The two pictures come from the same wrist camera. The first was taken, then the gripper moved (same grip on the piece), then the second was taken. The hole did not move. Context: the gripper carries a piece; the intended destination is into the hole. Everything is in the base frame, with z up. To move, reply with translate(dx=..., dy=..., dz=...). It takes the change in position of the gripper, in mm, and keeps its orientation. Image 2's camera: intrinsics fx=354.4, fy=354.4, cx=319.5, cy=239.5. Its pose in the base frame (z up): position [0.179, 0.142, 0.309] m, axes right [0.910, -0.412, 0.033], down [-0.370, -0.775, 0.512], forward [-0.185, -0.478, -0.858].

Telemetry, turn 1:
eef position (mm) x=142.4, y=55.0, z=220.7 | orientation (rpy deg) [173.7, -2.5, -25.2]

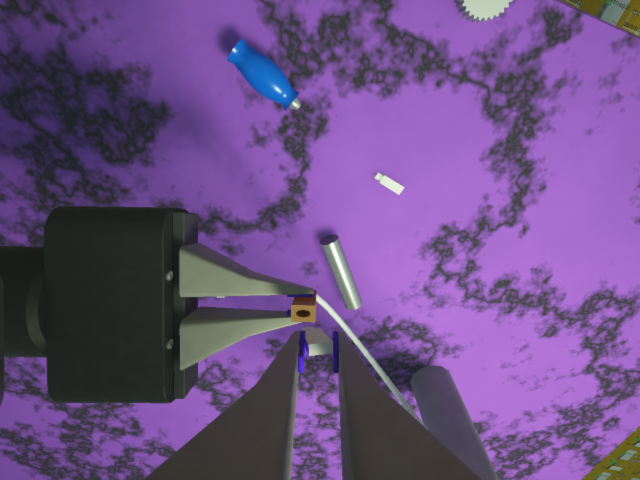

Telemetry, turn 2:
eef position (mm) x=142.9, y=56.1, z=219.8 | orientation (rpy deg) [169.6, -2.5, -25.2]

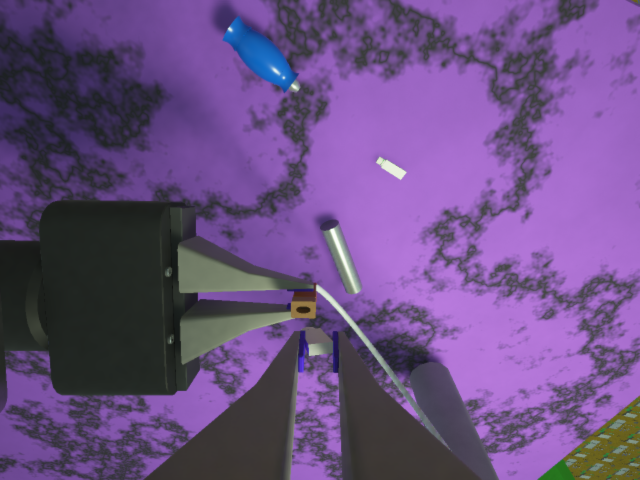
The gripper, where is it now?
x=142.9, y=56.1, z=219.8
